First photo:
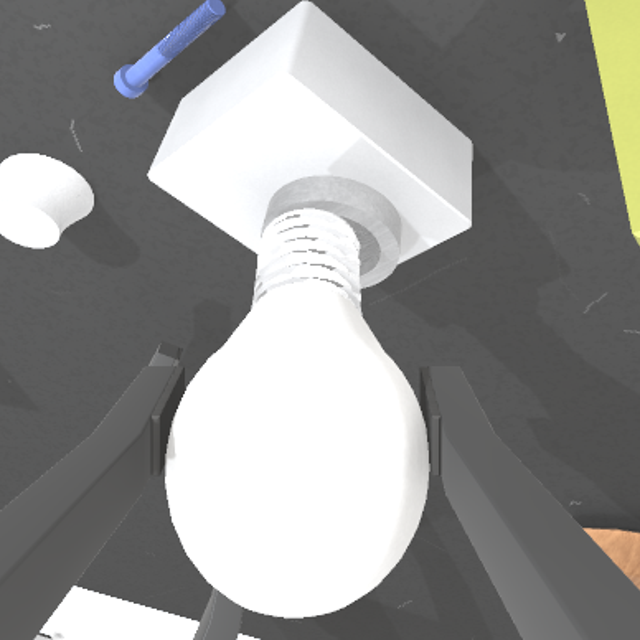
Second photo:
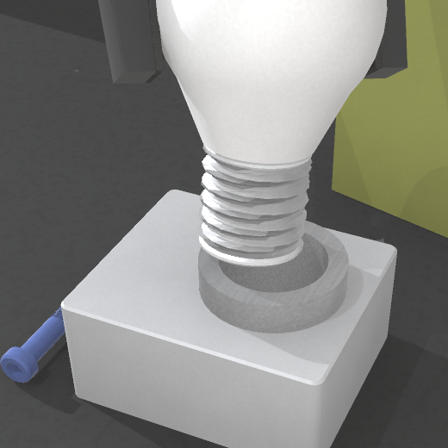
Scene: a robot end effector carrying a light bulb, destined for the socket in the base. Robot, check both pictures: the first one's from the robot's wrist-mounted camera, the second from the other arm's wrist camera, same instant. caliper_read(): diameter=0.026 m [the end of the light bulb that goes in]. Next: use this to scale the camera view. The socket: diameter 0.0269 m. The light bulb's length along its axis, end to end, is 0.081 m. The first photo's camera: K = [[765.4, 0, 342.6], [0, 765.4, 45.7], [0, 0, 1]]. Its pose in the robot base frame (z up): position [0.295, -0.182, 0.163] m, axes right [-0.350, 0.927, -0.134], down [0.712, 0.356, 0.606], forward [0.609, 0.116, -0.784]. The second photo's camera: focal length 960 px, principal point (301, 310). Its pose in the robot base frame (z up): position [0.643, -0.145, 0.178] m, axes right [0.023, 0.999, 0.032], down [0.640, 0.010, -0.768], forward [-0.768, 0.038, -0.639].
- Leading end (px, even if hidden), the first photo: (309, 244)
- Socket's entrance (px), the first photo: (329, 247)
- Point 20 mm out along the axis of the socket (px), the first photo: (317, 315)
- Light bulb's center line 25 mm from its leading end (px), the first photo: (305, 323)
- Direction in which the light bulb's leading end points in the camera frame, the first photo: [0.00, -0.49, 0.87]
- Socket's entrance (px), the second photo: (273, 258)
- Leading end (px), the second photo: (250, 244)
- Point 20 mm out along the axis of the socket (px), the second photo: (274, 188)
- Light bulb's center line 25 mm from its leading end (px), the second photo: (258, 147)
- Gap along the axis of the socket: 2.4 mm
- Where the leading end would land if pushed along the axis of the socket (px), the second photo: (250, 253)
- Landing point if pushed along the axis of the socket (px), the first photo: (311, 236)
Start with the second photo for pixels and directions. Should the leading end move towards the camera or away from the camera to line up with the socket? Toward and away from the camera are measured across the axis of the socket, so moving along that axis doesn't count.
Towards
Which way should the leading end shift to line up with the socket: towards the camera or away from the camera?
Towards
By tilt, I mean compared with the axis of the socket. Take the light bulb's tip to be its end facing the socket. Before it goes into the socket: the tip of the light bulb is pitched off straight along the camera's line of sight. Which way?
Toward the lens
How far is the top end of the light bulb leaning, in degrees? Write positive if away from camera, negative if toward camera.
+10°
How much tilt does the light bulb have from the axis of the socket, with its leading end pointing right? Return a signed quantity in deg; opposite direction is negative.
-4
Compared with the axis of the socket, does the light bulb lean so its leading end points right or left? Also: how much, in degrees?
4° left
